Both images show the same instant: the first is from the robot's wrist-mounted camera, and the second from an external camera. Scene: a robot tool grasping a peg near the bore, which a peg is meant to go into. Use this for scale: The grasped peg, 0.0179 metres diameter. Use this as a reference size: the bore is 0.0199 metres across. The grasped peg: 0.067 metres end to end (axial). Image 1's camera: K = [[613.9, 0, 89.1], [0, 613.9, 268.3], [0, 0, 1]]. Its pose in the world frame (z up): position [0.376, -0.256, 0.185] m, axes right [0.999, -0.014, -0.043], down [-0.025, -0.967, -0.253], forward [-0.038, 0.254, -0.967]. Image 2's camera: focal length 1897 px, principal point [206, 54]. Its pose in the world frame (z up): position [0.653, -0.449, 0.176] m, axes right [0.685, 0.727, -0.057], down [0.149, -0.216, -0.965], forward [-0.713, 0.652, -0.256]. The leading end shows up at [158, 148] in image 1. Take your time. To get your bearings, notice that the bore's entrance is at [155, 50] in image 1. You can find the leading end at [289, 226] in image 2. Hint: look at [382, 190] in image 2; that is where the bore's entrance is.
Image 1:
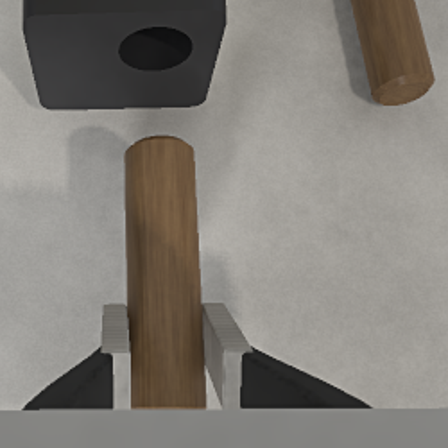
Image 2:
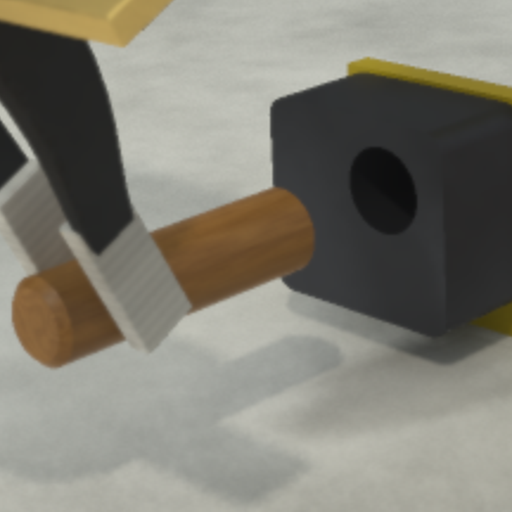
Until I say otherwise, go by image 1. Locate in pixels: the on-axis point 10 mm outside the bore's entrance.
[156, 83]
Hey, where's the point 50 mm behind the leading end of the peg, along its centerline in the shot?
[165, 342]
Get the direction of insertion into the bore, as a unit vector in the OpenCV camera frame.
[0.00, -0.97, 0.25]
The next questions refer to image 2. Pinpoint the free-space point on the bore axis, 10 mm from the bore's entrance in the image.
[351, 203]
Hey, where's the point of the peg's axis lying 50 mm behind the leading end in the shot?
[104, 298]
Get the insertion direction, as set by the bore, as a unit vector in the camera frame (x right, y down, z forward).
[0.73, -0.21, 0.64]
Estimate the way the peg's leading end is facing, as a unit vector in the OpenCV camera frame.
[0.73, -0.21, 0.64]
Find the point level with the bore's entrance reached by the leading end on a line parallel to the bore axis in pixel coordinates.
[382, 190]
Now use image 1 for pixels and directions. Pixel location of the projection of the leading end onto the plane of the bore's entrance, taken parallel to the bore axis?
[155, 50]
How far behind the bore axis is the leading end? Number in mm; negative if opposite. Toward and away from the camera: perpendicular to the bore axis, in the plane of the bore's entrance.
0
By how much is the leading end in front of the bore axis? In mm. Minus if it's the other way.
0
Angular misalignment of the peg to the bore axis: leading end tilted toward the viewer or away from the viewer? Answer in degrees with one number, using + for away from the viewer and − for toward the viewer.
0
